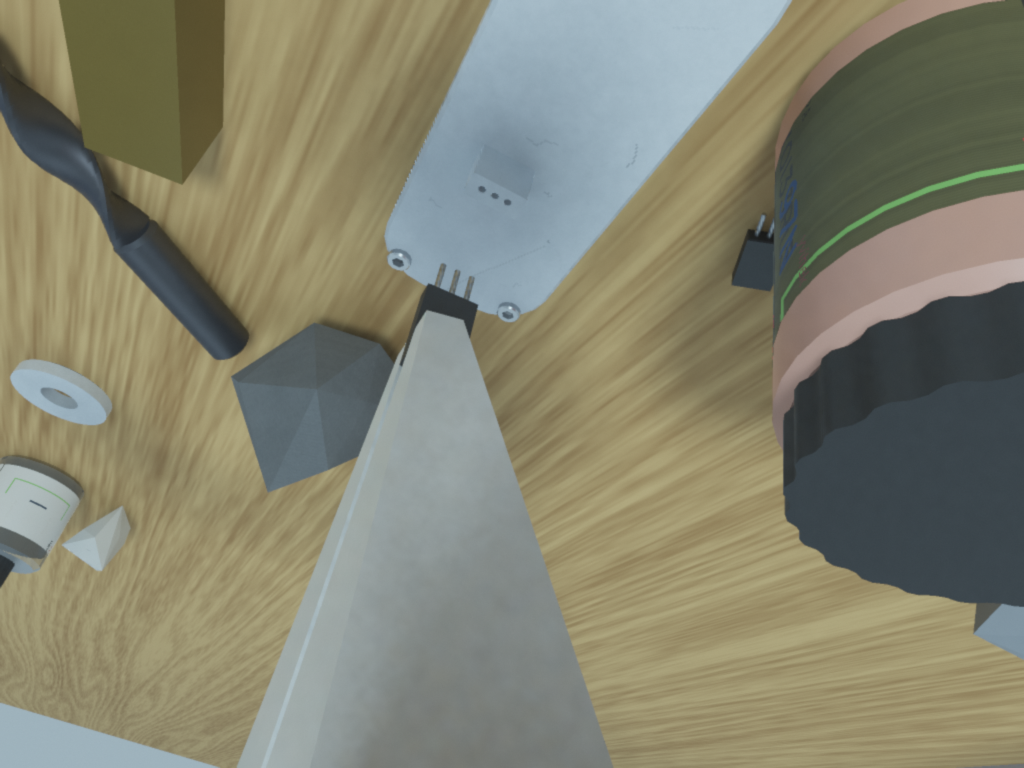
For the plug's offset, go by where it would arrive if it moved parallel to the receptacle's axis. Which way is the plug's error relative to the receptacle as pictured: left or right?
Left
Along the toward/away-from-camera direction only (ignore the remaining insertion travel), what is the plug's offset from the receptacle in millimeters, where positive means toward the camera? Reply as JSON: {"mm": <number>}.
{"mm": -0.6}
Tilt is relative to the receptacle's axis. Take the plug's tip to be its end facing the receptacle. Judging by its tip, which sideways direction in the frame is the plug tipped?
Left
